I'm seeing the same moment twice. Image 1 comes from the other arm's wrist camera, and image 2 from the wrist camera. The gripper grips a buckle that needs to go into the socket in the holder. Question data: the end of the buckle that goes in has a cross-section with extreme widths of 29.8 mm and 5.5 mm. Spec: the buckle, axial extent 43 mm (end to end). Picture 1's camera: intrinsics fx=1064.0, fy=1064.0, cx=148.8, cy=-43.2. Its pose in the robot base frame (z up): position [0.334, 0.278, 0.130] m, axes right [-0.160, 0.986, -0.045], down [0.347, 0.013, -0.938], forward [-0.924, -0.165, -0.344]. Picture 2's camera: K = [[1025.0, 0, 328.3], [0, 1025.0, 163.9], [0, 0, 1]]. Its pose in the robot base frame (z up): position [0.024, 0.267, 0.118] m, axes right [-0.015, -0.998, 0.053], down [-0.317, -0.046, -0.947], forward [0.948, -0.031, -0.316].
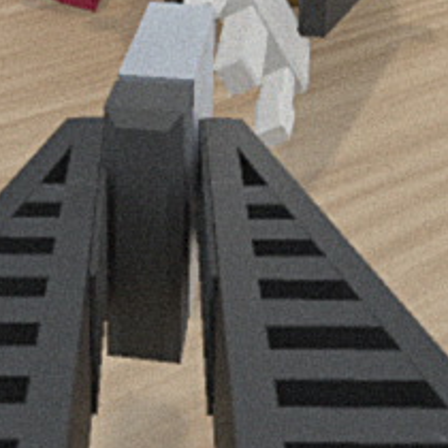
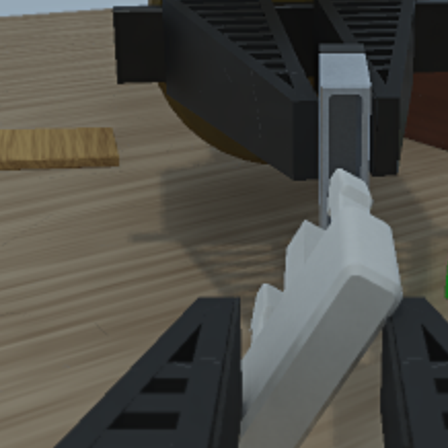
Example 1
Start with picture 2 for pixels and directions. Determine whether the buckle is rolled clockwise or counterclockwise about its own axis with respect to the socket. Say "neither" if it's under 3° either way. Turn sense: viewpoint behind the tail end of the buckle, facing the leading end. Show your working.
Across its leading end, its midline runs from (295, 232) to (324, 248)
Matched to the socket, that would run from (293, 240) to (327, 240)
So it's rolled about 30° clockwise
So: clockwise
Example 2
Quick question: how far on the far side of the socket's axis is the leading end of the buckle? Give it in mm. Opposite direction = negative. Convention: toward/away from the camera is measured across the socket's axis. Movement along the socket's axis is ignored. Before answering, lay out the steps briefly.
Picture 2: leading end at (310, 240), socket at (344, 173)
Picture 1: leading end at (236, 77), socket at (180, 112)
Let g be the gap along the axis, d the offset away from picture 2's camera, and s the offset to the right in picture 2
s ≈ -6.4 mm
In picture 2 it looks 10.5 mm out along the axis: 0.35 g + 0.93 d + 0.04 s = 10.5
In picture 1 it looks 7.8 mm out along the axis: 0.47 g - 0.86 d - 0.18 s = 7.8
Solving: g = 20.9 mm, d = 3.7 mm
So: 3.7
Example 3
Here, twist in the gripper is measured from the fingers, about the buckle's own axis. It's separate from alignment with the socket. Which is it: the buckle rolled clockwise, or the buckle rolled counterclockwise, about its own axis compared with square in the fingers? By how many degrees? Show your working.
Across its leading end, its midline runs from (295, 232) to (324, 248)
Square in the fingers, that would run from (293, 240) to (327, 240)
So it's rolled about 30° clockwise
So: clockwise, 30°
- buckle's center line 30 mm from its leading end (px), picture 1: (249, 9)
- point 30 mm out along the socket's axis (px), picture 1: (204, 31)
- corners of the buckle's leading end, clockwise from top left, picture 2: (337, 166), (367, 183), (283, 310), (255, 295)
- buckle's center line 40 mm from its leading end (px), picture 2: (309, 369)
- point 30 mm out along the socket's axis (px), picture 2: (350, 242)
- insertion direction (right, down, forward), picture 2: [-0.01, -0.34, 0.94]
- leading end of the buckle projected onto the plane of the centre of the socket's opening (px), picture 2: (310, 193)
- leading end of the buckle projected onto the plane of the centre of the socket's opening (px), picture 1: (223, 140)
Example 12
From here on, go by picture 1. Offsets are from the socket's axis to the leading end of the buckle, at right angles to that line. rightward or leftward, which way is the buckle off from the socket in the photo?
rightward
